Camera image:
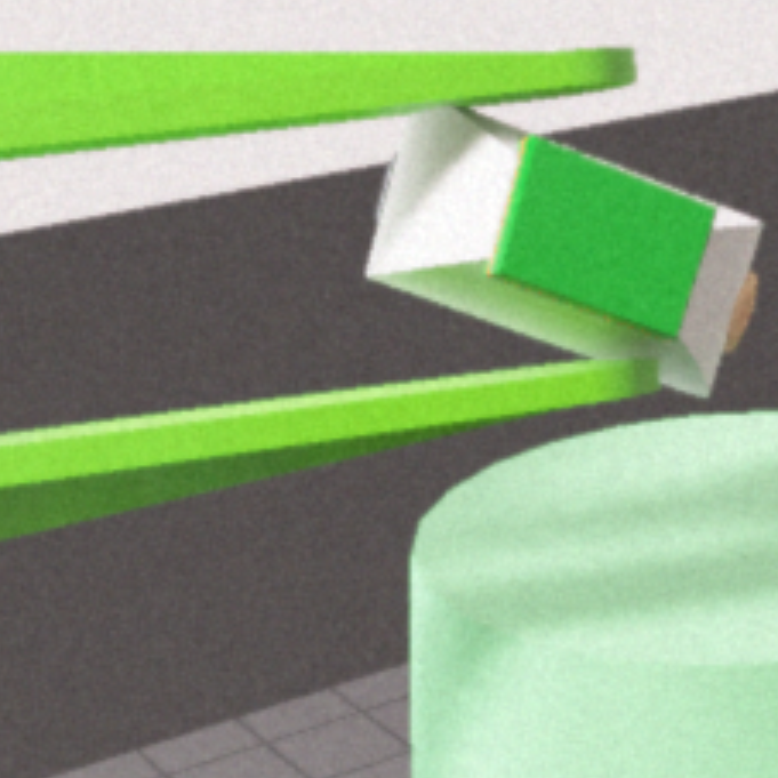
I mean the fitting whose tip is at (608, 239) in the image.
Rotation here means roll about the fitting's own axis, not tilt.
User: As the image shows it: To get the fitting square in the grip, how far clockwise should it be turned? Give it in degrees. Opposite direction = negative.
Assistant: -24
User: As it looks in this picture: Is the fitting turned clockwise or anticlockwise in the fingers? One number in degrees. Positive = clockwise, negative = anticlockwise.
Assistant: 24
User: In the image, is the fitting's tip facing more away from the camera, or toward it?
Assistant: toward
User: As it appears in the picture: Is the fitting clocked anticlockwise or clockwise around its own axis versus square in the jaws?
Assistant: clockwise
